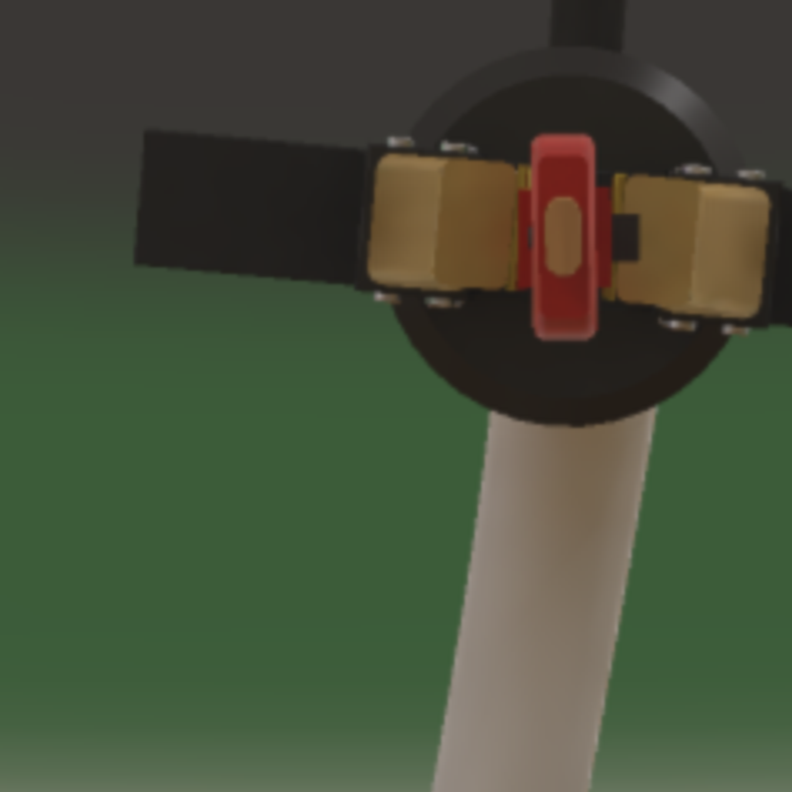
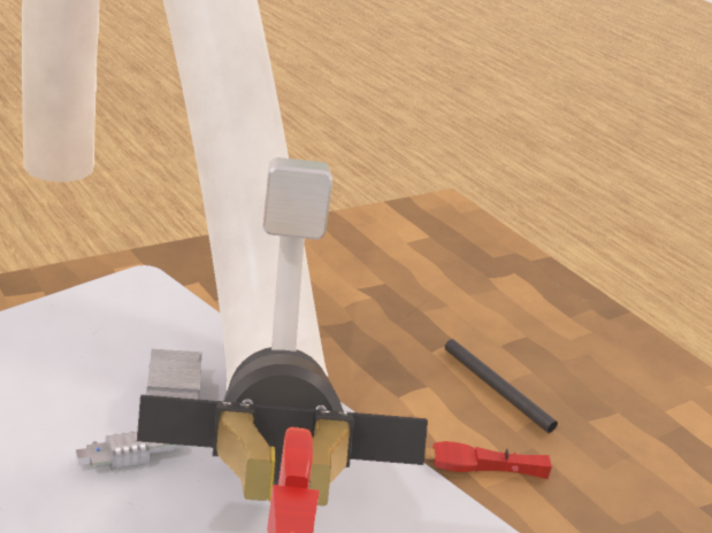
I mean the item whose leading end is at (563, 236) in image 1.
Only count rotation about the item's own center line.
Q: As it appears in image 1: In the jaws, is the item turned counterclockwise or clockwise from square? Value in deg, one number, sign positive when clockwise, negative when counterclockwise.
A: -6
